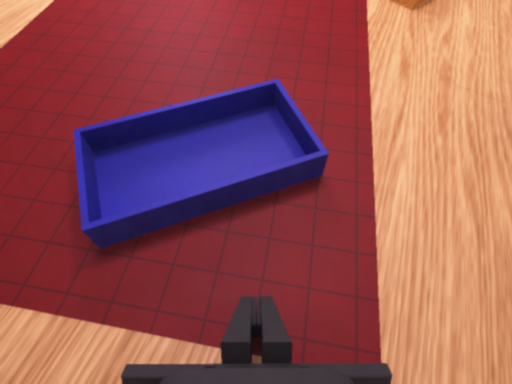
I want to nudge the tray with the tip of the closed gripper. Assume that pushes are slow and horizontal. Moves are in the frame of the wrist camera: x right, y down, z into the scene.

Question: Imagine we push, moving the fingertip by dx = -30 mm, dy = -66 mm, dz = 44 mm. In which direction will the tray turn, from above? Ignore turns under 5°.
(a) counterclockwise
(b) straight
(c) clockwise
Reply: b

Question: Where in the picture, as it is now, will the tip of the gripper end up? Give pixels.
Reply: [211, 180]

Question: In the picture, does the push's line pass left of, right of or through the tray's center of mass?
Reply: Through it

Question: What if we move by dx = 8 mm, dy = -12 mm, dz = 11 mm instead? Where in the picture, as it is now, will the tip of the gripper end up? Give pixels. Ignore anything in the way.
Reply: [270, 273]

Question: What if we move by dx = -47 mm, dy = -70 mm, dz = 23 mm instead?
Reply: [178, 173]
